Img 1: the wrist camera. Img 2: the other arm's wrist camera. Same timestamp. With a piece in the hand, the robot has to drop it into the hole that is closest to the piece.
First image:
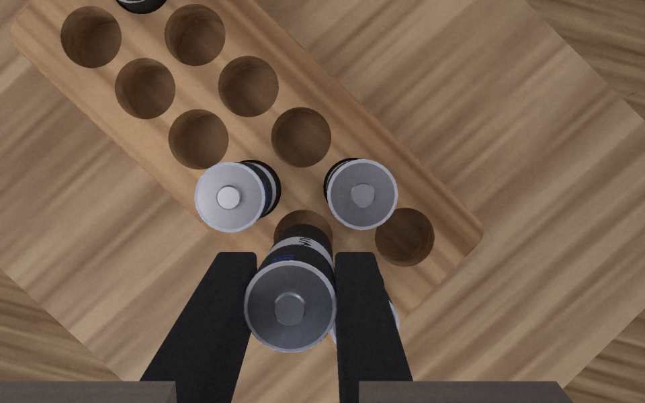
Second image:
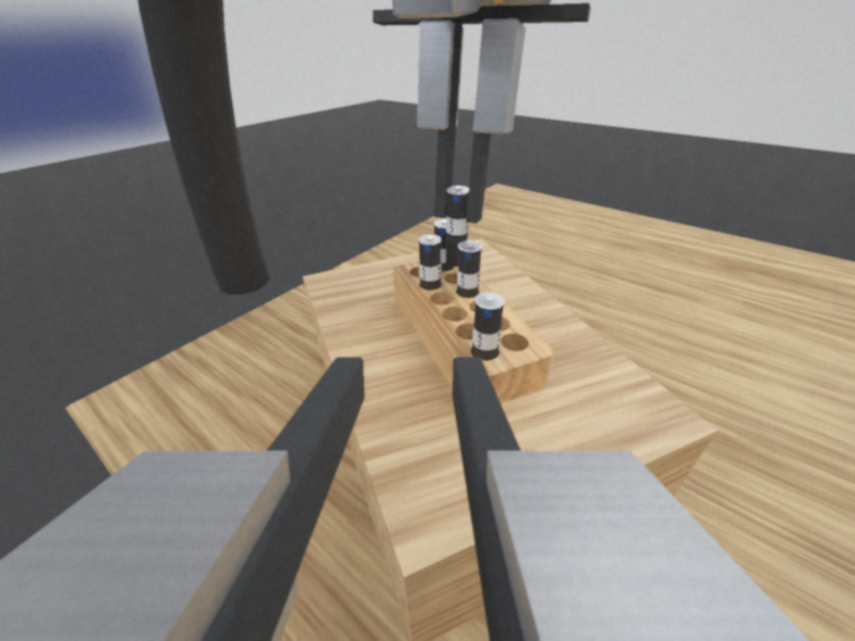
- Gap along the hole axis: 11.9 mm
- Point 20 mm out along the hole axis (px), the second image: [456, 252]

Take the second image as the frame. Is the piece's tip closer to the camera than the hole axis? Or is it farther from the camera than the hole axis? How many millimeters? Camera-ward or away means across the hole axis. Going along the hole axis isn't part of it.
Farther, 1.7 mm
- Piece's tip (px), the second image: [456, 262]
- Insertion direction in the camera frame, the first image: [0.00, -0.07, 1.00]
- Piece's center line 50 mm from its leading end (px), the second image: [458, 189]
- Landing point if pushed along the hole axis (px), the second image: [455, 277]
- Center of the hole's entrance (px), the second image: [455, 278]
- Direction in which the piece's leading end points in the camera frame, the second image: [0.01, 0.80, 0.60]
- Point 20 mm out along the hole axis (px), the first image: [300, 251]
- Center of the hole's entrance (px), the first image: [303, 239]
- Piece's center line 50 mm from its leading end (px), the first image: [289, 307]
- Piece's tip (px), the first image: [302, 252]
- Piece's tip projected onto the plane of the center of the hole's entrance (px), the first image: [304, 245]

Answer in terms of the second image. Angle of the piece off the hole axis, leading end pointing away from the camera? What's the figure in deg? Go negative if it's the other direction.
0
